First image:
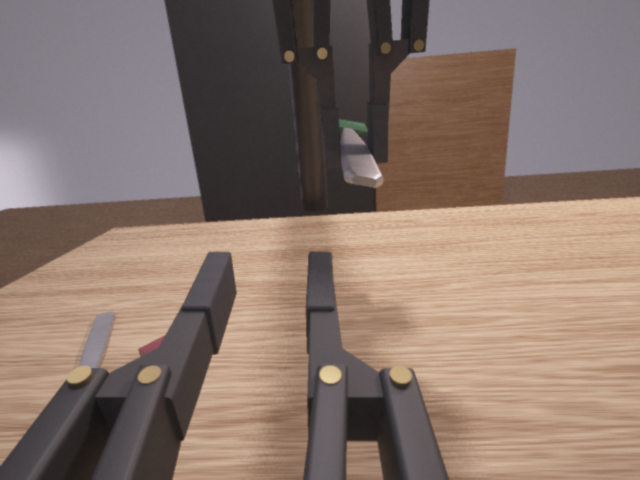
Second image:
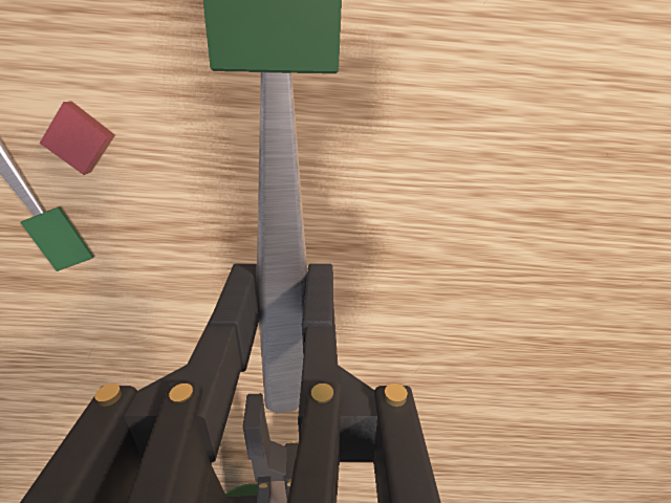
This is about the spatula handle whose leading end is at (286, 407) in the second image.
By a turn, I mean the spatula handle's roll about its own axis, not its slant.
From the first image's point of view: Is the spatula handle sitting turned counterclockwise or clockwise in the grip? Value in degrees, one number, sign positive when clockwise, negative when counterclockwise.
14
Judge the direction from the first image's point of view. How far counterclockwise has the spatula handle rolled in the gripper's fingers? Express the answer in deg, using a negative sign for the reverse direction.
-14
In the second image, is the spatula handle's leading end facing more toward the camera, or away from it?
Away
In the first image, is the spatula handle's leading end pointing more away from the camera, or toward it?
Toward
